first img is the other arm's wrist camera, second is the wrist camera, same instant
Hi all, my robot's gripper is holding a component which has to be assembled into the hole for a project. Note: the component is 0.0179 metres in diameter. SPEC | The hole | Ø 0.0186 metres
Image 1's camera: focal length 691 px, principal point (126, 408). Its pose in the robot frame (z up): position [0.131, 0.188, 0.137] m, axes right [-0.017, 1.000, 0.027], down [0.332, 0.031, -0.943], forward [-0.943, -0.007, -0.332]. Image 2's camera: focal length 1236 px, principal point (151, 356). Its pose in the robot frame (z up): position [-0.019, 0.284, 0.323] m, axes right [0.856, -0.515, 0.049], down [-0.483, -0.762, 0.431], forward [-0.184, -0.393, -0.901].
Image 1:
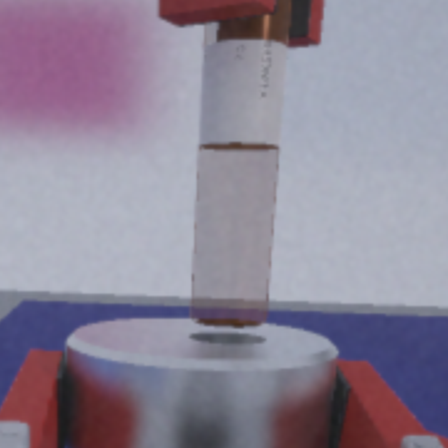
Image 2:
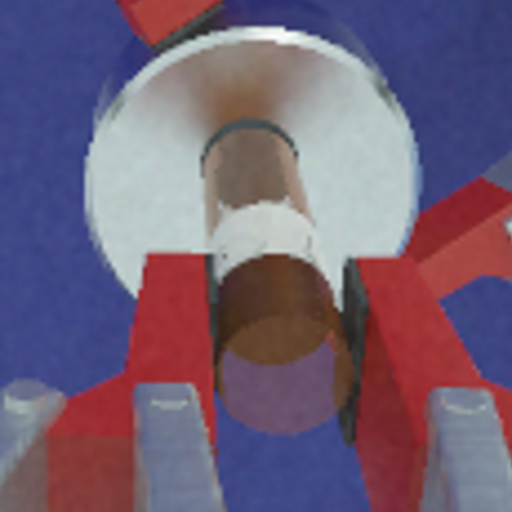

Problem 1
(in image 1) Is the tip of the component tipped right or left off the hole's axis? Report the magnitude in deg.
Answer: 0°

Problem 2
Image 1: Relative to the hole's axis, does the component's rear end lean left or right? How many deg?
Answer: 0°

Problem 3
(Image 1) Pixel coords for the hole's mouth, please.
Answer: (227, 337)

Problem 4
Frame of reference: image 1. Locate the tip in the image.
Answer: (227, 322)

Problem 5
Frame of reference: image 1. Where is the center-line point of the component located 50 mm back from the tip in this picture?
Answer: (242, 93)

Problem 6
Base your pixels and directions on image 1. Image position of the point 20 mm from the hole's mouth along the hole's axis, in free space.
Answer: (232, 251)

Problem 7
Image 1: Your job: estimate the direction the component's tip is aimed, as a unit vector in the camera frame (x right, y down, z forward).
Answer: [-0.02, 0.97, 0.26]

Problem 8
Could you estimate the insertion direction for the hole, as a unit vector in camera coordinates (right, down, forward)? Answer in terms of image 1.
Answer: [-0.02, 0.96, 0.26]

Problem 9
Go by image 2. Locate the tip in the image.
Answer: (249, 173)

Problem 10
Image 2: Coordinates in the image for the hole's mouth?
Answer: (249, 165)

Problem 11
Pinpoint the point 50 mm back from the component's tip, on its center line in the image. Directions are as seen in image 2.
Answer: (269, 285)

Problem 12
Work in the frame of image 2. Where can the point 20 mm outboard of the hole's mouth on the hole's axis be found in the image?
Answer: (256, 204)

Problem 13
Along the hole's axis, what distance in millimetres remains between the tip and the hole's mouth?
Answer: 3.6 mm

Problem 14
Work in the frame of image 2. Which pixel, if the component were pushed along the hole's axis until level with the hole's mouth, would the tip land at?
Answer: (248, 166)

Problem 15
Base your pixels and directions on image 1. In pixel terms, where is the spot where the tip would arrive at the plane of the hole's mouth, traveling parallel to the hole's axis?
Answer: (226, 337)
